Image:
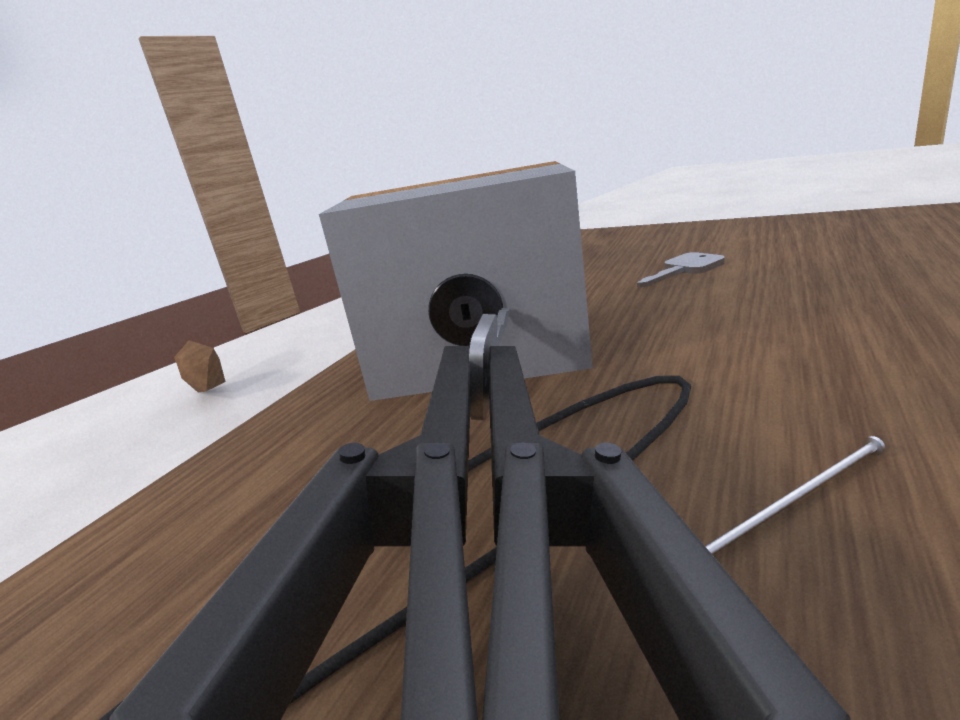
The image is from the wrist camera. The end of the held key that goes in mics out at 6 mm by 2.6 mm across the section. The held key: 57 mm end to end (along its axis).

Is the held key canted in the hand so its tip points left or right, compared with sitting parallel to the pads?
right
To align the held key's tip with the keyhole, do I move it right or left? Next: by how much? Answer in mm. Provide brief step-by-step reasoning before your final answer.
Tip at (505, 310), keyhole at (465, 311)
Gap along the axis ≈ 0.4 mm
Pushed straight in, it lands at (505, 310)
Its miss has a component of 39.9 px right
Scale that way ≈ 2.78 px/mm
Offset = 39.9 / 2.78 = 14.4 mm
So: 14.4 mm left
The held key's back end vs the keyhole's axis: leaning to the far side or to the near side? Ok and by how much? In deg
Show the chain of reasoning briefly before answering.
Tip at (505, 310)
50 mm back along its center line: (481, 374)
If it were straight, that would be at (513, 367)
The difference has a component of 7.3 px to the far side
At about 3.3 px/mm, that's 7.3 / 3.3 = 2.2 mm
Its back end leans asin(2.2 / 50) = 3° that way, so its tip points to the near side
So: 3° to the far side
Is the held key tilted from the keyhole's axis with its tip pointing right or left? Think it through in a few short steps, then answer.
Tip at (505, 310)
50 mm back along its center line: (481, 374)
If it were straight, that would be at (513, 367)
The difference has a component of 32.6 px left
At about 3.63 px/mm, that's 32.6 / 3.63 = 9.0 mm
Its back end leans asin(9.0 / 50) = 10° that way, so its tip points right
So: right
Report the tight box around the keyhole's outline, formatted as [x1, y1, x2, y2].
[460, 303, 471, 320]
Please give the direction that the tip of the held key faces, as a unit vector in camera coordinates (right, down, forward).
[0.18, -0.44, 0.88]
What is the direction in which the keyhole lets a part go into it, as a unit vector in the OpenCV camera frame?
[0.00, -0.40, 0.92]
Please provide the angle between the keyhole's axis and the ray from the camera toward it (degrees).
18
